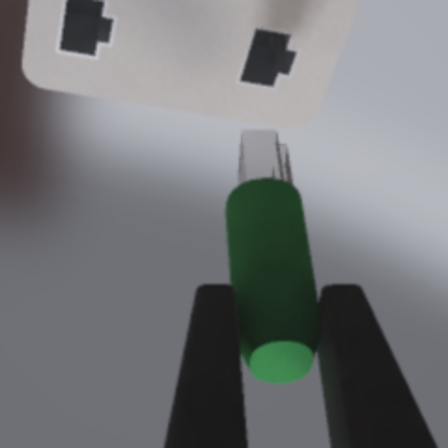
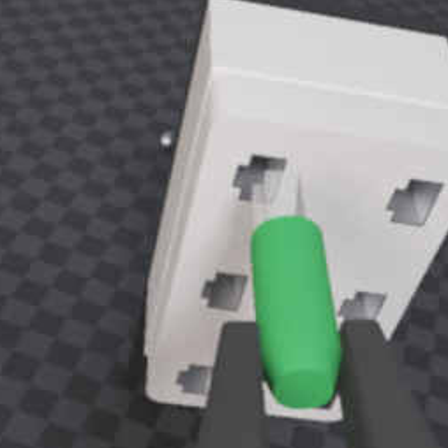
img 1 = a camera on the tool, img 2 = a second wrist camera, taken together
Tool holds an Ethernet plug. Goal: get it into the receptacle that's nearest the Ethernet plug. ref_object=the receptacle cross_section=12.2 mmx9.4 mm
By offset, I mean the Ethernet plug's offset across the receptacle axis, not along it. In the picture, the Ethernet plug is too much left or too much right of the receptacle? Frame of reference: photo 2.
Too much right
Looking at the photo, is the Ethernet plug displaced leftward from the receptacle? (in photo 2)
No
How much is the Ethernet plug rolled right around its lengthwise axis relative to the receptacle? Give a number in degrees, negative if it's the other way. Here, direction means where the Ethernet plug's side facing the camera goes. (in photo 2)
-12
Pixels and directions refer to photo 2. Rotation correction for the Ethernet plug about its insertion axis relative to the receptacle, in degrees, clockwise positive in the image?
+12
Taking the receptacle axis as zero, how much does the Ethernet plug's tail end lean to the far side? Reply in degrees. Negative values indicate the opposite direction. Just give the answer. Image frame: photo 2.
-1
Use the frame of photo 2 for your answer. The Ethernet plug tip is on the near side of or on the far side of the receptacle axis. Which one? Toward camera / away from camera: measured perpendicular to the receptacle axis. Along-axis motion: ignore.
Near side
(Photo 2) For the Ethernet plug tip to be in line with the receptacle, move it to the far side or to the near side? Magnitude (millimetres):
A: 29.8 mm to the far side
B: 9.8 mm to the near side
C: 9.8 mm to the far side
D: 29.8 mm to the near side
C
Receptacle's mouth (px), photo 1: (264, 58)
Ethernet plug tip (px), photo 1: (256, 153)
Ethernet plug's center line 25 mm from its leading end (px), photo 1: (267, 245)
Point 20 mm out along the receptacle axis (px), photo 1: (274, 118)
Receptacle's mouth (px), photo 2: (262, 179)
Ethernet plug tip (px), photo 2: (280, 193)
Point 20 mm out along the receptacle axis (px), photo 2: (267, 240)
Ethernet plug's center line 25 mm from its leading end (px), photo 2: (290, 279)
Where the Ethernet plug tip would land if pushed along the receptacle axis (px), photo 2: (274, 142)
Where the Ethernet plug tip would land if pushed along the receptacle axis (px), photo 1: (250, 102)
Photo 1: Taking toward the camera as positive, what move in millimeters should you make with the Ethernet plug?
9.5 mm
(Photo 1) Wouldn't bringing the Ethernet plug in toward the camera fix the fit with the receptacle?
Yes
